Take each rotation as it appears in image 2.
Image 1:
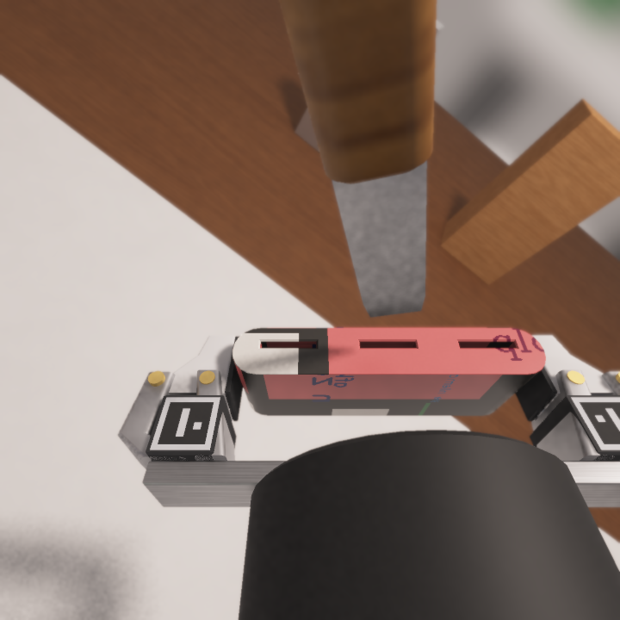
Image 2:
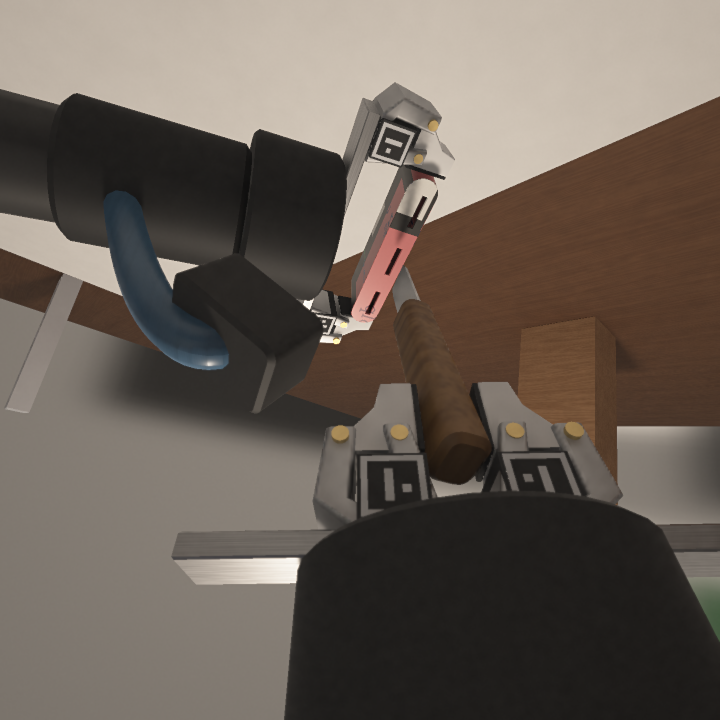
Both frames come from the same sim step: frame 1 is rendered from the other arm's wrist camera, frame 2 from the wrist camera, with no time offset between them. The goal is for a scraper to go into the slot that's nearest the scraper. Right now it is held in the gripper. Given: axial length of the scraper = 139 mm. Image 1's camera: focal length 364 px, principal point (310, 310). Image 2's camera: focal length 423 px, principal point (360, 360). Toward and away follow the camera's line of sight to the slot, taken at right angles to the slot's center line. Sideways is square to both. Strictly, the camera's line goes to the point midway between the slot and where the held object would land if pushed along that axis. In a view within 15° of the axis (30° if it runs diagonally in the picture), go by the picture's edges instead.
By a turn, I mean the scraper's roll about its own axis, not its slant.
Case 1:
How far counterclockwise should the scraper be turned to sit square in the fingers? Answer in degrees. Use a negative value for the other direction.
21
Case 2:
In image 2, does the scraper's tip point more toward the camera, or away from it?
away
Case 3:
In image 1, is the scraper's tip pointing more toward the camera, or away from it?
away
